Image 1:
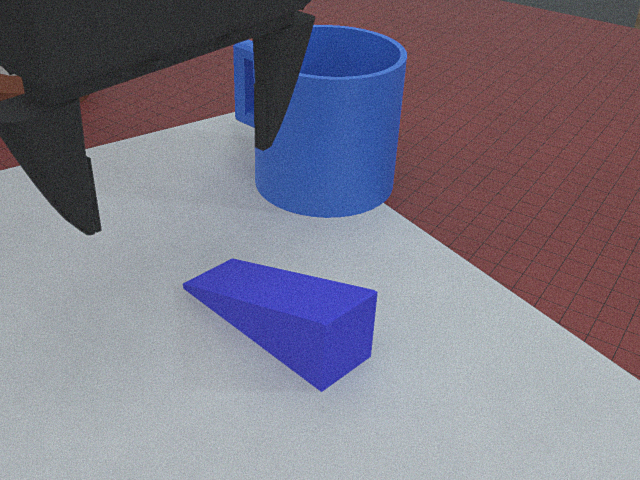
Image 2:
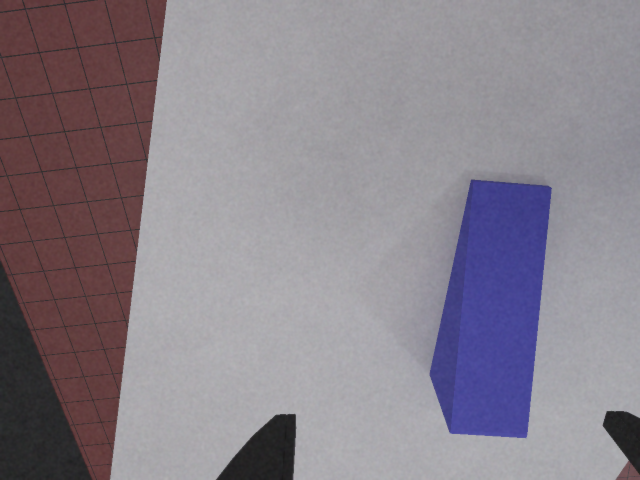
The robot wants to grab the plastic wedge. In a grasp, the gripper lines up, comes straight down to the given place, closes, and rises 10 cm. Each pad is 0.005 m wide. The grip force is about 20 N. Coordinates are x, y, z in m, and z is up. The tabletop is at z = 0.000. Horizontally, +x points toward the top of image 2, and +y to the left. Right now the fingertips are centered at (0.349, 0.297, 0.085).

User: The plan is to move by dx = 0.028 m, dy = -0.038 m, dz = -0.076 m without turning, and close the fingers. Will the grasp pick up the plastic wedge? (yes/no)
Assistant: no

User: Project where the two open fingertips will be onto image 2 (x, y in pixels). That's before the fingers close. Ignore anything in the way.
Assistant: (401, 215) and (604, 213)

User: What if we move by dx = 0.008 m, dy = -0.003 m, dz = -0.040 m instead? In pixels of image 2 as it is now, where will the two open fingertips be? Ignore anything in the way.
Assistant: (309, 311) and (547, 309)
